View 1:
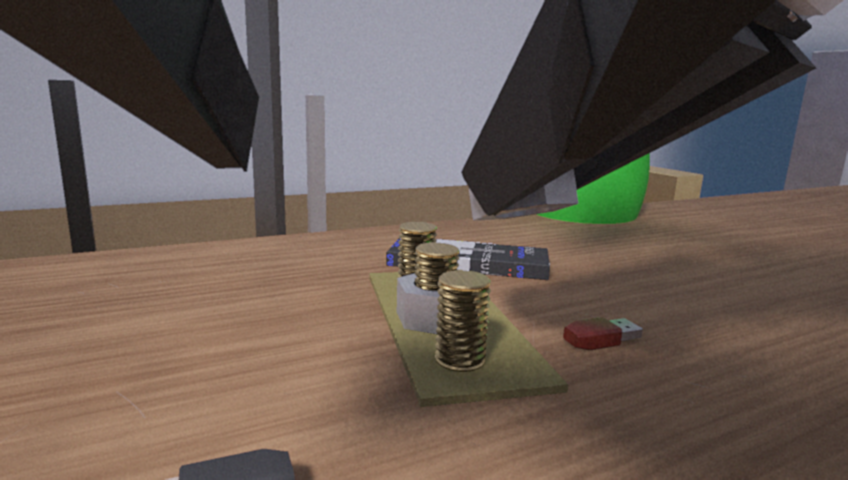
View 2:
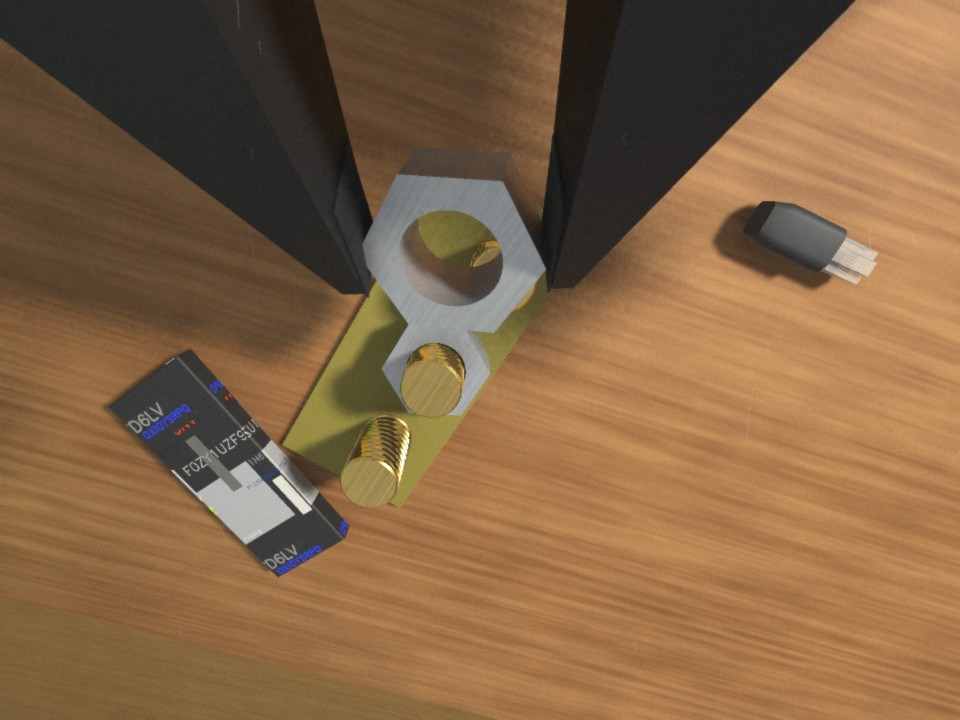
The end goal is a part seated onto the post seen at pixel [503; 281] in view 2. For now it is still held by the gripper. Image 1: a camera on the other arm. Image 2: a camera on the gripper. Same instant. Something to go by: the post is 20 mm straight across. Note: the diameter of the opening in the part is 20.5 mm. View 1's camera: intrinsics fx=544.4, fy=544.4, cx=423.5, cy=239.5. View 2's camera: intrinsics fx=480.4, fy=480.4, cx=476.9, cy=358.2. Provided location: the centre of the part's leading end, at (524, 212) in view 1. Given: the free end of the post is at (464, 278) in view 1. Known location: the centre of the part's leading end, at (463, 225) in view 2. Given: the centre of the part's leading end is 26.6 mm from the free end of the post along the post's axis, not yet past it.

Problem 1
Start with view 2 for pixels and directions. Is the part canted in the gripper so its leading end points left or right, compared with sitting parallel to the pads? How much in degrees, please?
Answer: Right, 7°
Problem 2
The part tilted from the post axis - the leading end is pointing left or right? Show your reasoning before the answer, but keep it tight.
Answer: Leading end at (463, 225)
10 mm back along its center line: (456, 245)
If it were straight, that would be at (461, 228)
The difference has a component of 5.7 px left
At about 4.92 px/mm, that's 5.7 / 4.92 = 1.2 mm
Its rear end leans asin(1.2 / 10) = 7° that way, so its leading end points right
=> Right
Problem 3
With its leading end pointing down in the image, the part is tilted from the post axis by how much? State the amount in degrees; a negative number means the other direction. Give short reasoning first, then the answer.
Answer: Leading end at (463, 225)
10 mm back along its center line: (456, 245)
If it were straight, that would be at (461, 228)
The difference has a component of 17.3 px down in the image
At about 5.06 px/mm, that's 17.3 / 5.06 = 3.4 mm
Its rear end leans asin(3.4 / 10) = 20° that way, so its leading end points up in the image
=> -20
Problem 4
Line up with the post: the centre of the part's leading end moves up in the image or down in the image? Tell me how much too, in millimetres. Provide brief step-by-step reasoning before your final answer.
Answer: Leading end at (463, 225), post at (503, 281)
Gap along the axis ≈ 26.6 mm
Pushed straight on, it lands at (467, 219)
Its miss has a component of 61.6 px up in the image
Scale that way ≈ 3.65 px/mm
Offset = 61.6 / 3.65 = 16.9 mm
=> Down, 16.9 mm
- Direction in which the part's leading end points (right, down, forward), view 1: [0.13, 0.99, -0.06]
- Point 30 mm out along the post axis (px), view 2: (508, 304)
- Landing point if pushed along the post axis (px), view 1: (518, 284)
